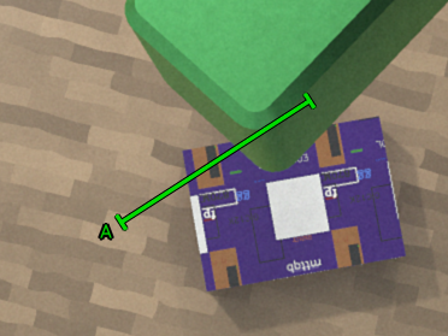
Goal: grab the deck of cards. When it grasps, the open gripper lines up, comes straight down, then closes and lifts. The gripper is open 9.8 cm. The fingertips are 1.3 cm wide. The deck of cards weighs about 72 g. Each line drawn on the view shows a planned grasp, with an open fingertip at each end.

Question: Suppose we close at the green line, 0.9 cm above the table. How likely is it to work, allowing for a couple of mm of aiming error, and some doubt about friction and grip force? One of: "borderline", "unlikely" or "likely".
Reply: unlikely
